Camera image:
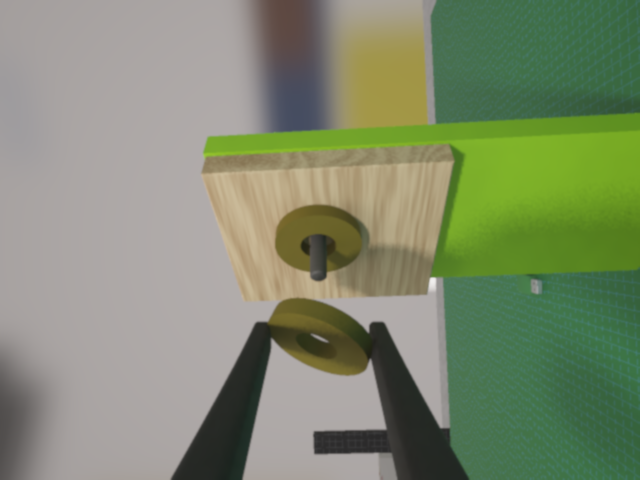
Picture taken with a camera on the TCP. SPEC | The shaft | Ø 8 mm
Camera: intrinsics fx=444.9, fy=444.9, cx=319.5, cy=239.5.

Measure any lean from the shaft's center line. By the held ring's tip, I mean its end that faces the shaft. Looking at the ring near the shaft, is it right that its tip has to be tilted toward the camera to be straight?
No
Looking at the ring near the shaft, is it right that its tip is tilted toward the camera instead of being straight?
Yes
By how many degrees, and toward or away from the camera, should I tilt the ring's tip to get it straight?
2 degrees, away from the camera.
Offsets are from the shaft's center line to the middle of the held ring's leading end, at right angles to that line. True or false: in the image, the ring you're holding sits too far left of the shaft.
False
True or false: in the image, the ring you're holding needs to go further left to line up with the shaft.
True
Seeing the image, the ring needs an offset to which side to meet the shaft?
The left
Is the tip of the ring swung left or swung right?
It's swung right.
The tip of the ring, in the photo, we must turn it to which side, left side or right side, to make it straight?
left
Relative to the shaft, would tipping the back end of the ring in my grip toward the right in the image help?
Yes
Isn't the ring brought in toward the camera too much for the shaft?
Yes
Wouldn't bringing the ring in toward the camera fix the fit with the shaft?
No
